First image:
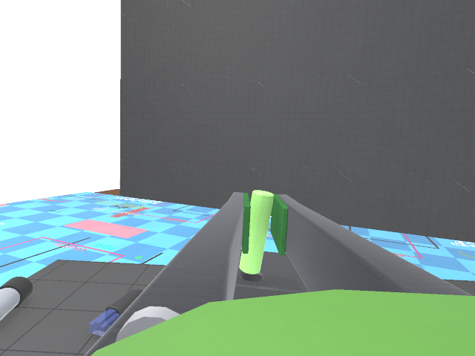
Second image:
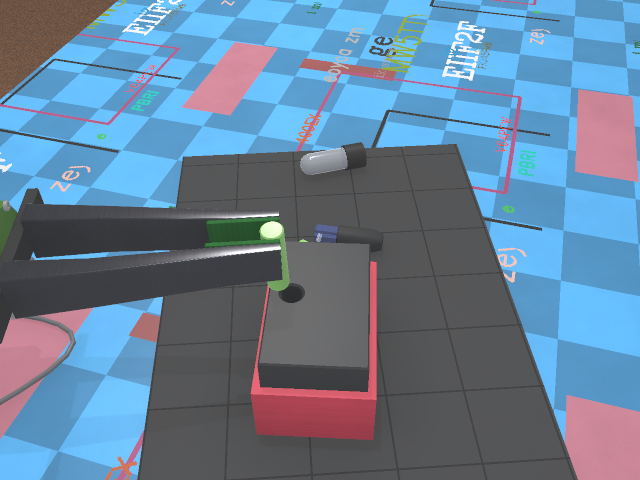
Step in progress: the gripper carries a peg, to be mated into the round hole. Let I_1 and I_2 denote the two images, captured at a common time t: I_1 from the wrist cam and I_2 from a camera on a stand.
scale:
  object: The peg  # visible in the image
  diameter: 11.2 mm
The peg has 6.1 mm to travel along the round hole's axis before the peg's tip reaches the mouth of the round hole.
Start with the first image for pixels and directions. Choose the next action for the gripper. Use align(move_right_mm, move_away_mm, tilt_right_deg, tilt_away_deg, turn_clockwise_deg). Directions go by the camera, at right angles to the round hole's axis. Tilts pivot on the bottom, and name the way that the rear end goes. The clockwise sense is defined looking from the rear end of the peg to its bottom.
align(1.7, 6.5, -7, 1, 0)
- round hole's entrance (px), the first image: [252, 275]
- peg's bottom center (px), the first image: [249, 269]
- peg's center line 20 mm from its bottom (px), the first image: [256, 233]
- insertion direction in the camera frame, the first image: [-0.05, 0.99, 0.10]
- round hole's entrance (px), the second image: [291, 293]
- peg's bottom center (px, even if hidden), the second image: [278, 282]
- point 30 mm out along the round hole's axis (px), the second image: [289, 251]
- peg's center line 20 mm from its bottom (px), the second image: [275, 258]
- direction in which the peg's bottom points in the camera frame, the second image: [0.03, 0.63, 0.77]
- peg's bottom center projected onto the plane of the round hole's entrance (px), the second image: [279, 290]
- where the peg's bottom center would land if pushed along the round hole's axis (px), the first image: [248, 280]
